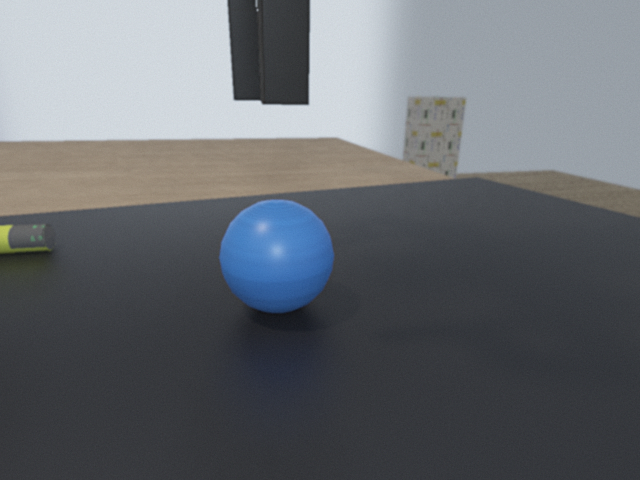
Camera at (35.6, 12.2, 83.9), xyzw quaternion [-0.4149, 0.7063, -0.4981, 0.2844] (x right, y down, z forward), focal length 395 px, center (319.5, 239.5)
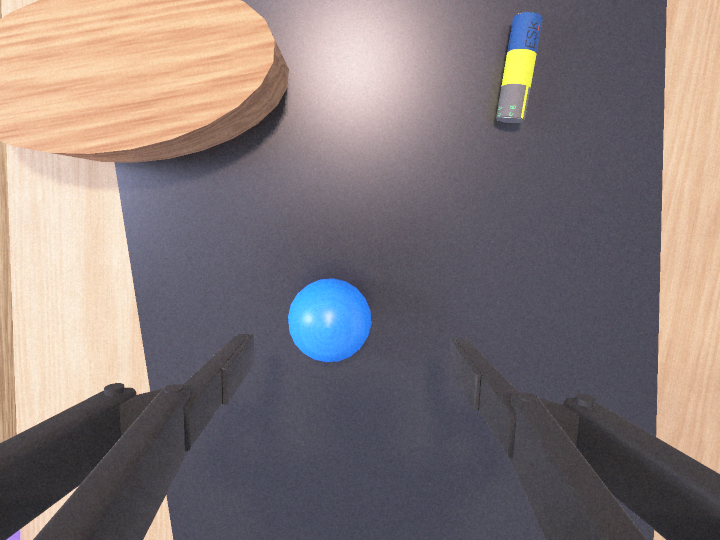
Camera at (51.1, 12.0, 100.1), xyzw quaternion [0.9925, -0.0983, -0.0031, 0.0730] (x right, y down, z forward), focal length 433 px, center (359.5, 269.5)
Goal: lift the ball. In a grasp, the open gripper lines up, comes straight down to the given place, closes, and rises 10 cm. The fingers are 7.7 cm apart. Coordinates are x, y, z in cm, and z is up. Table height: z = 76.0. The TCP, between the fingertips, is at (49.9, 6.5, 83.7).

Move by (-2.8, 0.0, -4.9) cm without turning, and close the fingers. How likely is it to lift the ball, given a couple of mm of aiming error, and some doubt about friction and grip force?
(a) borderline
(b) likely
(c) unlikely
a

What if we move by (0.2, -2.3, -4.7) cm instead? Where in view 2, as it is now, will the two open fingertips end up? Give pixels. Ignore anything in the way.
(289, 361) and (440, 365)

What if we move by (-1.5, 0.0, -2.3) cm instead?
(233, 338) and (405, 343)
